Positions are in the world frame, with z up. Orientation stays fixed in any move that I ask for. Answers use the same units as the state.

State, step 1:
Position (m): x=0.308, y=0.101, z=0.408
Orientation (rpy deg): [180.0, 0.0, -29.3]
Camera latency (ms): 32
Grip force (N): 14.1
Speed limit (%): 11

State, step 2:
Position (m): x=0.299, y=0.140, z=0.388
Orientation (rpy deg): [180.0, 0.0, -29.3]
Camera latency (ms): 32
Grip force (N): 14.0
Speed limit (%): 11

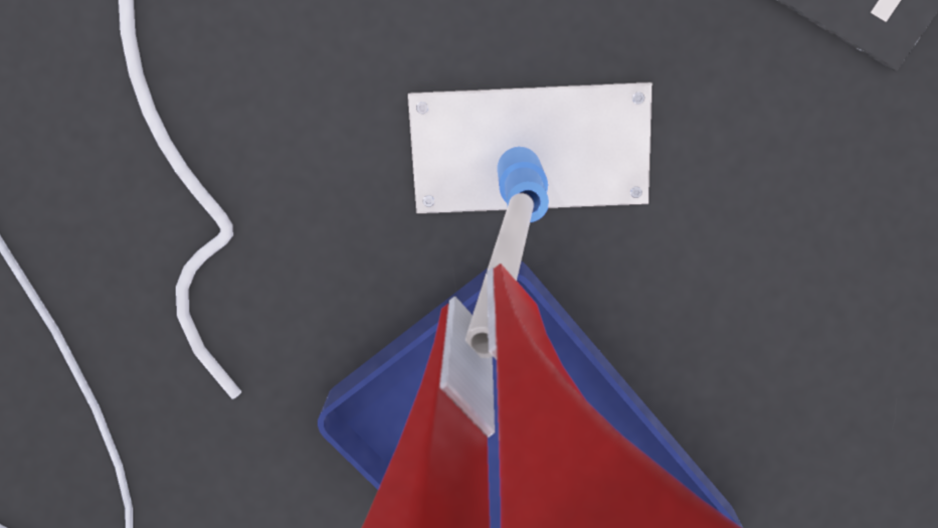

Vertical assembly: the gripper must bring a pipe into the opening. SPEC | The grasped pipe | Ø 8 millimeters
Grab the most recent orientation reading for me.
[180.0, 0.0, -29.3]
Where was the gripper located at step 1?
x=0.308, y=0.101, z=0.408
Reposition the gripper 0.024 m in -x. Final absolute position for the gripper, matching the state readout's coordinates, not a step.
x=0.275, y=0.140, z=0.388
